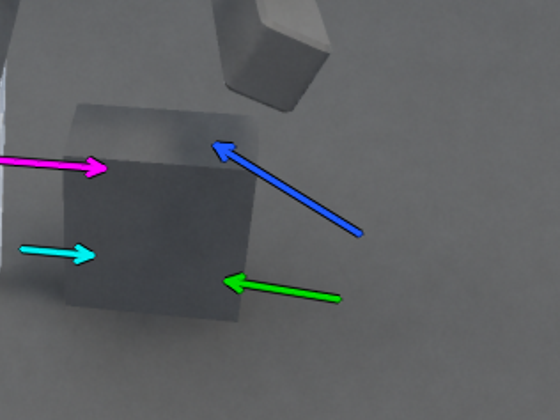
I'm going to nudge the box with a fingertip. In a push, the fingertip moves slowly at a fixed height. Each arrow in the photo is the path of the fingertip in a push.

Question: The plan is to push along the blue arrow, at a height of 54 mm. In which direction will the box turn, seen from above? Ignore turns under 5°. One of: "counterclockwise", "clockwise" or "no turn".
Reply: counterclockwise
